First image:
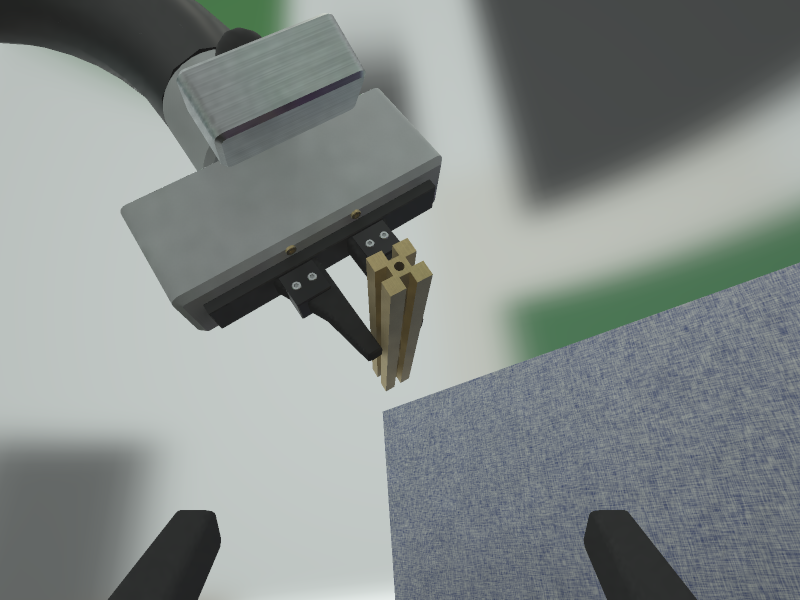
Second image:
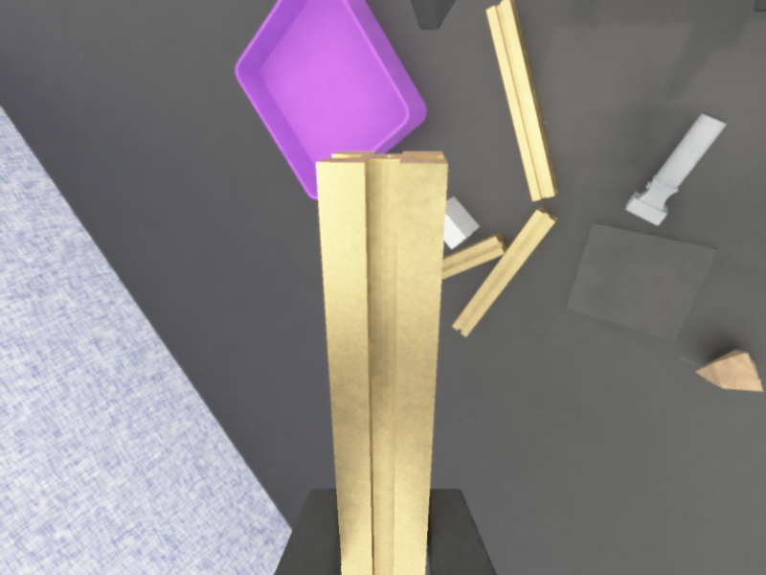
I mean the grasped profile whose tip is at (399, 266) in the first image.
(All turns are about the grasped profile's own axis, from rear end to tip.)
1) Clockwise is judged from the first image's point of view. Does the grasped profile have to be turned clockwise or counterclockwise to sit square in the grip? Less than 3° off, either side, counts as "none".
Counterclockwise
